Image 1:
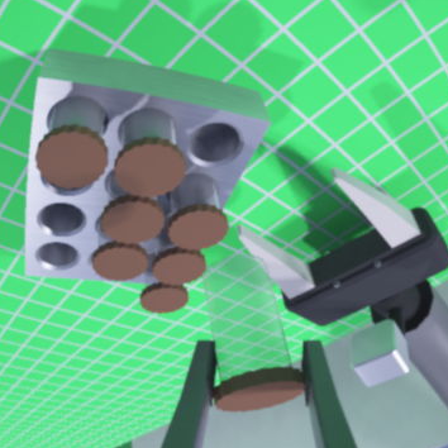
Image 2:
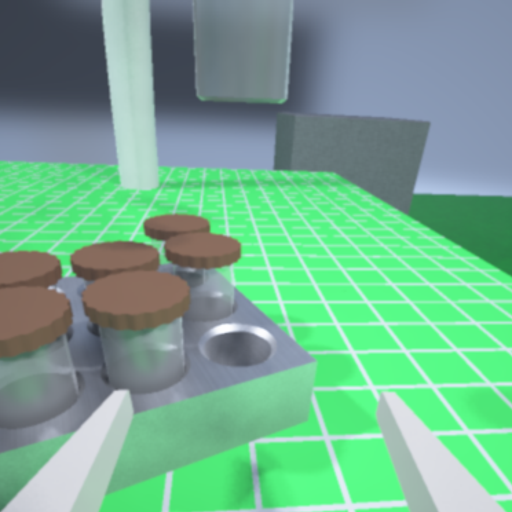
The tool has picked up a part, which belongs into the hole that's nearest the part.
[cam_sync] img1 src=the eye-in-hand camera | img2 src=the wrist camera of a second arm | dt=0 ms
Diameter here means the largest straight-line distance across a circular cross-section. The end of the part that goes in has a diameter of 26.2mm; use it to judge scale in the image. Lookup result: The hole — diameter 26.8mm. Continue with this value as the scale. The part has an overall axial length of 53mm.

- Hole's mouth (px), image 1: [215, 145]
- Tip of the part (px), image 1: [234, 271]
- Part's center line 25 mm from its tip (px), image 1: [246, 327]
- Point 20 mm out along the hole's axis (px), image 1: [220, 170]
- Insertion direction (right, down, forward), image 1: [-0.20, -0.84, 0.50]
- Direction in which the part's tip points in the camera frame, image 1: [-0.20, -0.86, 0.48]
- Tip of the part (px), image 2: [242, 101]
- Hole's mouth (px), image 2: [238, 343]
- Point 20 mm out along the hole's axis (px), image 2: [239, 298]
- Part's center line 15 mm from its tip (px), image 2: [242, 37]
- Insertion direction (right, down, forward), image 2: [-0.04, 0.86, 0.51]
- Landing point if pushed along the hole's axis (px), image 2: [236, 338]
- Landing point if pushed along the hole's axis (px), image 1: [208, 142]
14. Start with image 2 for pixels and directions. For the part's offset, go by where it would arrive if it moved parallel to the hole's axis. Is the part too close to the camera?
No.
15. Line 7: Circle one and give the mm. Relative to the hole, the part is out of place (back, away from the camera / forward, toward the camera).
Back, away from the camera, 4.2 mm
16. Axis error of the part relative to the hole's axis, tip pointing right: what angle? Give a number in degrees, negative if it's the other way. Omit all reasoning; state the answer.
1
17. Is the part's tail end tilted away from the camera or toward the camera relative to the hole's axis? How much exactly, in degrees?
Toward, 1°
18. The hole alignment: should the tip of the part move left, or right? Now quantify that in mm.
Right, 0.7 mm
